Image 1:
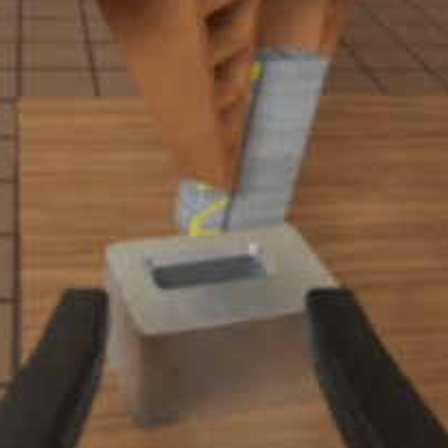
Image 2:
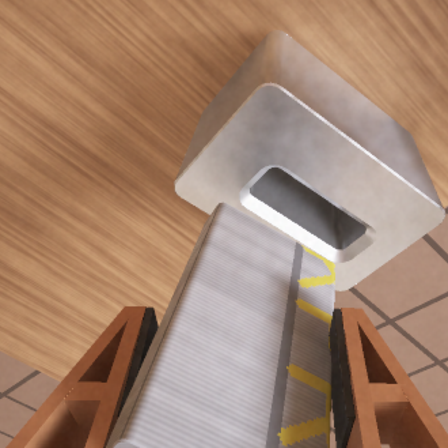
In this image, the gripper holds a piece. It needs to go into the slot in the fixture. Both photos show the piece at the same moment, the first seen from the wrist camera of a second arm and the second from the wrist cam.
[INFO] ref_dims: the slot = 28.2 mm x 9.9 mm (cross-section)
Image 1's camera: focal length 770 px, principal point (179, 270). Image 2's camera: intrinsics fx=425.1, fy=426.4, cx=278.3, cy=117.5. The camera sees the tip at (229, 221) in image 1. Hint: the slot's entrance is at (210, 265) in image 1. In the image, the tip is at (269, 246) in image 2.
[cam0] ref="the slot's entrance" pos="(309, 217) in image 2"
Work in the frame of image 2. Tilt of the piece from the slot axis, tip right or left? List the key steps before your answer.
Tip at (269, 246)
30 mm back along its center line: (235, 397)
If it were straight, that would be at (257, 406)
The difference has a component of 21.3 px left
At about 7.0 px/mm, that's 21.3 / 7.0 = 3.0 mm
Its rear end leans asin(3.0 / 30) = 6° that way, so its tip points right
Final answer: Right

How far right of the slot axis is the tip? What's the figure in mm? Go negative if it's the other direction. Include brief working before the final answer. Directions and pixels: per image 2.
Tip at (269, 246), slot at (309, 217)
Gap along the axis ≈ 8.4 mm
Pushed straight in, it lands at (271, 217)
Its miss has a component of 37.6 px left
Scale that way ≈ 4.53 px/mm
Offset = 37.6 / 4.53 = 8.3 mm
Final answer: -8.3

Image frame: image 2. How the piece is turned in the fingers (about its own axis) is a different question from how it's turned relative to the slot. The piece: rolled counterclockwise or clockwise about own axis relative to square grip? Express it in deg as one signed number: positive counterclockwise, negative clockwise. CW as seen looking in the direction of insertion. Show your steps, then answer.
Across its tip, its midline runs from (210, 214) to (326, 277)
Square in the fingers, that would run from (204, 238) to (337, 254)
So it's rolled about 29° clockwise
Final answer: -29

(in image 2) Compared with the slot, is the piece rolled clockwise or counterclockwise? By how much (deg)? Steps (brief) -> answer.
Across its tip, its midline runs from (210, 214) to (326, 277)
Matched to the slot, that would run from (216, 207) to (319, 282)
So it's rolled about 9° counterclockwise
Final answer: Counterclockwise, 9°
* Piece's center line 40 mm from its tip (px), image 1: (267, 62)
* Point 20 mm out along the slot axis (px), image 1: (218, 194)
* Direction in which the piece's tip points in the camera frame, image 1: [-0.17, 0.82, 0.54]
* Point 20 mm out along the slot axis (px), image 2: (311, 295)
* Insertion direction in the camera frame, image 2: [0.04, -0.50, 0.87]
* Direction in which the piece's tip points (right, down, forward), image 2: [0.14, -0.45, 0.88]
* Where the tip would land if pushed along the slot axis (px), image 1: (225, 249)
